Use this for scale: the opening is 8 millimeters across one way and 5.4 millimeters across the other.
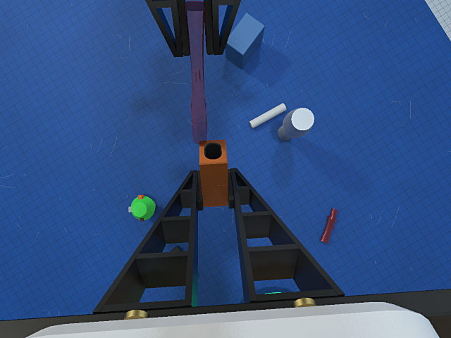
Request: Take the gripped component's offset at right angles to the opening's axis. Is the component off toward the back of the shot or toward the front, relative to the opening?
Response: Toward the back

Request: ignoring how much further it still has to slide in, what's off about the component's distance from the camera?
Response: it's too far

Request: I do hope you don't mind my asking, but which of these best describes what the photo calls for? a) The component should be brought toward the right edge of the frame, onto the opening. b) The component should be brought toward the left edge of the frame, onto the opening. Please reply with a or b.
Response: a

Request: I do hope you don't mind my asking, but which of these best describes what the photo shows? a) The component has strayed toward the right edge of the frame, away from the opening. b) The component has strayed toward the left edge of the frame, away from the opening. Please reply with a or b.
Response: b

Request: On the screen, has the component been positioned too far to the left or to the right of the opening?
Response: It has been positioned too far to the left.

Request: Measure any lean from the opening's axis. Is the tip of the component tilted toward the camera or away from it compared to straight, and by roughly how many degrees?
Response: Toward the camera, 4°

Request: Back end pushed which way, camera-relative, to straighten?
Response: Toward the camera.

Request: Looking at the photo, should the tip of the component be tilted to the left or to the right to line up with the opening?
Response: To the right.

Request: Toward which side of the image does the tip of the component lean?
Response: Left
